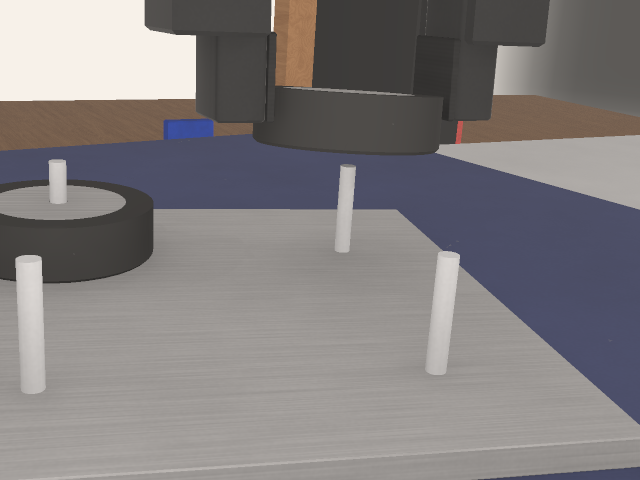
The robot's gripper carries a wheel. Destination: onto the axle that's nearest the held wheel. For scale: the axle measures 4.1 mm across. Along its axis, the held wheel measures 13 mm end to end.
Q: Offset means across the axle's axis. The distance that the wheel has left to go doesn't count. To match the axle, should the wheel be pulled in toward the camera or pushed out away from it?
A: Pushed out
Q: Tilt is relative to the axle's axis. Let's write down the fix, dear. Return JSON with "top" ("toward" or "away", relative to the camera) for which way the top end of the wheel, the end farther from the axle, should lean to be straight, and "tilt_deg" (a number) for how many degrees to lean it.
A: {"top": "toward", "tilt_deg": 6}
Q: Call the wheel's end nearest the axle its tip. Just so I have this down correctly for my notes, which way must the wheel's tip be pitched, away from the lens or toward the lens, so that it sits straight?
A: Away
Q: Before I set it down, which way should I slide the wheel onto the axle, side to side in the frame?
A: Right
